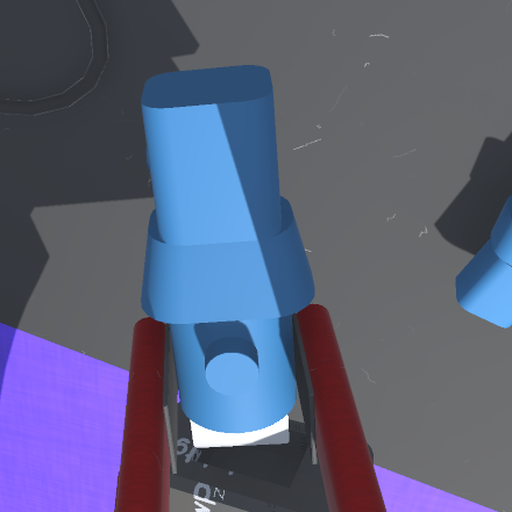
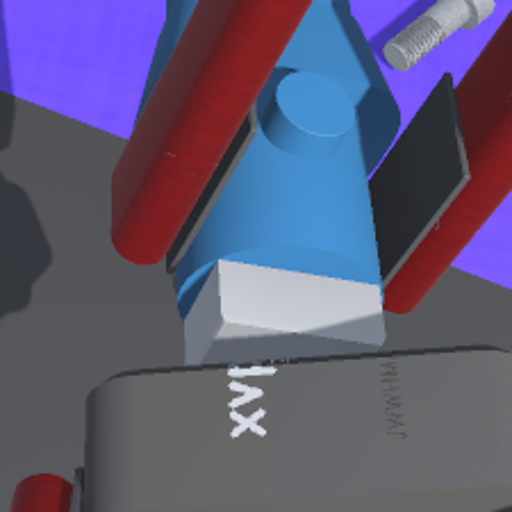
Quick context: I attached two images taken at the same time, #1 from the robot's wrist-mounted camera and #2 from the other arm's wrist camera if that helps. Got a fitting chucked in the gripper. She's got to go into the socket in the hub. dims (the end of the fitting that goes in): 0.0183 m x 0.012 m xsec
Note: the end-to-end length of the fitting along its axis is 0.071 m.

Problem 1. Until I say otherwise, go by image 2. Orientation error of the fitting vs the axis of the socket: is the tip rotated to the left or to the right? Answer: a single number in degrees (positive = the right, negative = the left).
0
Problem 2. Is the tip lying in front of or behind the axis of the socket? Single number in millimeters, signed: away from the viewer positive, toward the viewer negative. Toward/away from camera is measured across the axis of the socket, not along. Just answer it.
-1.0
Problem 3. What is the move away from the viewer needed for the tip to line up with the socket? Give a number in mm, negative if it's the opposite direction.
1.0
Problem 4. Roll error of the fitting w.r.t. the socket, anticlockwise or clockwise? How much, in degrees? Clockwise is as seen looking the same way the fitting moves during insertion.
Anticlockwise, 23 degrees
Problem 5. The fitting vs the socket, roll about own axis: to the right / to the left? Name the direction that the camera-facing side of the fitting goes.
Right
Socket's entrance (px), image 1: [251, 447]
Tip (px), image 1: [240, 424]
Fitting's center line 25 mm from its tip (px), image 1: [230, 320]
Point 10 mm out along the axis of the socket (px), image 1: [248, 408]
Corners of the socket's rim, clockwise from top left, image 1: [218, 412], [312, 435], [289, 488], [190, 459]
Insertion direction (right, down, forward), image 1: [0.11, 0.91, 0.40]
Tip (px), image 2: [285, 362]
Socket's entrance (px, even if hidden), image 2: [304, 419]
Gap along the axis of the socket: 6.4 mm
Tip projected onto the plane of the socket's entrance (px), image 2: [289, 415]
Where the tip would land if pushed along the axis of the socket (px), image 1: [243, 449]
